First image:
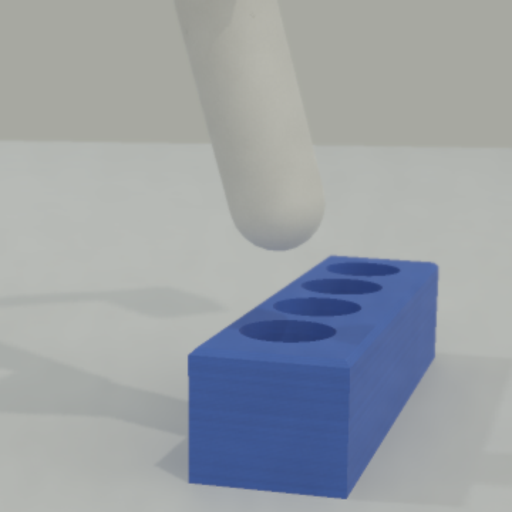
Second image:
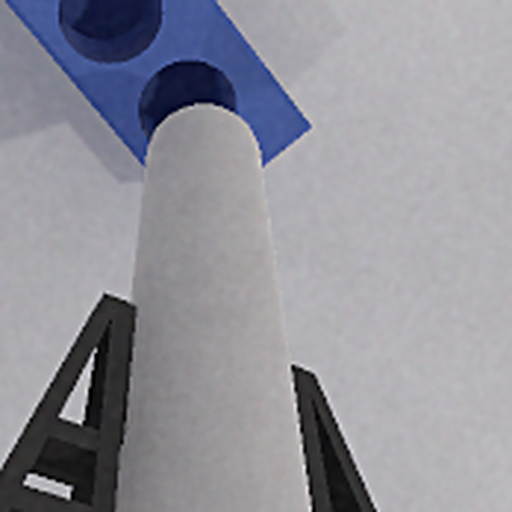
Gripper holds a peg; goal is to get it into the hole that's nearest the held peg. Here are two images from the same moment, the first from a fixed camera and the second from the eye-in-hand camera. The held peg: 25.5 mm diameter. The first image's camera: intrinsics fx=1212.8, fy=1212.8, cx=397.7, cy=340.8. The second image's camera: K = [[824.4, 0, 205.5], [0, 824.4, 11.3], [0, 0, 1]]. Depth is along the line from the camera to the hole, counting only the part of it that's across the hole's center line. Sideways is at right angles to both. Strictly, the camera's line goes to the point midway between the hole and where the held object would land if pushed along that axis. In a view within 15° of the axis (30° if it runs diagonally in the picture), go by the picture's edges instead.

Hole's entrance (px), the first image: (288, 330)
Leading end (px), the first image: (289, 248)
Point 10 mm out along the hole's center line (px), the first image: (288, 294)
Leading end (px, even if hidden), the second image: (203, 134)
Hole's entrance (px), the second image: (188, 109)
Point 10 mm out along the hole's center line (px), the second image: (194, 119)
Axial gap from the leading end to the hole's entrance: 2.26 cm
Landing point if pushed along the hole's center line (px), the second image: (187, 109)
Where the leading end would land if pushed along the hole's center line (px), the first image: (287, 330)
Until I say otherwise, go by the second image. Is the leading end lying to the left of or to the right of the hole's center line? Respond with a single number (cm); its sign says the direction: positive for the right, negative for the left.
-0.01
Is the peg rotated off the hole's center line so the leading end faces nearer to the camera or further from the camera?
Nearer
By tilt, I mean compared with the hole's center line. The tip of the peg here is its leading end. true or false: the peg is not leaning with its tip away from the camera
true
